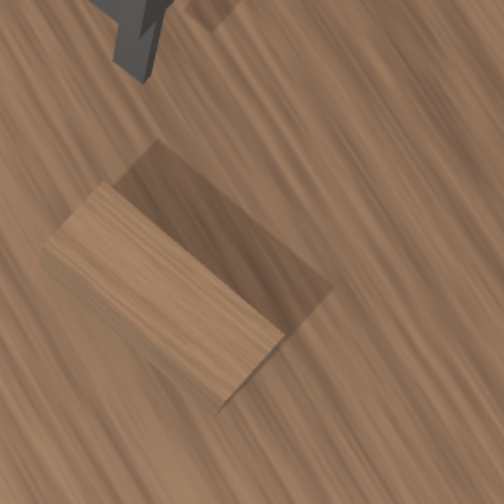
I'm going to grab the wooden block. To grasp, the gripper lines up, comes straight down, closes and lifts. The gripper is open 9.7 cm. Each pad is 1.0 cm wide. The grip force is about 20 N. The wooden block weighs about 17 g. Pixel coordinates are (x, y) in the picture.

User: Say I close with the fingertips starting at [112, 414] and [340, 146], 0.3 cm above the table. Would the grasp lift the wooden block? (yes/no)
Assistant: yes
